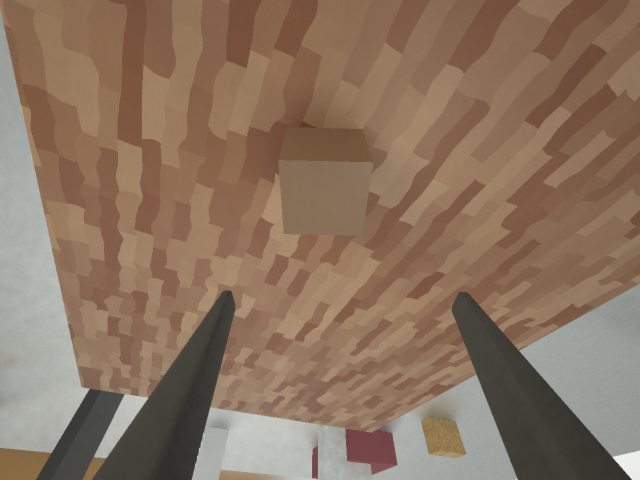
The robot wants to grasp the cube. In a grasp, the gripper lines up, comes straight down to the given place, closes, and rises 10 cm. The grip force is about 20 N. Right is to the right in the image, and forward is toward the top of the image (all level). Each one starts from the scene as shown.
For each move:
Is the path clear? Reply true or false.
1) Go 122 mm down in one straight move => true
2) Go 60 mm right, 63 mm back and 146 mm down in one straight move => false
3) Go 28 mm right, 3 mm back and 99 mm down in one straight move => false
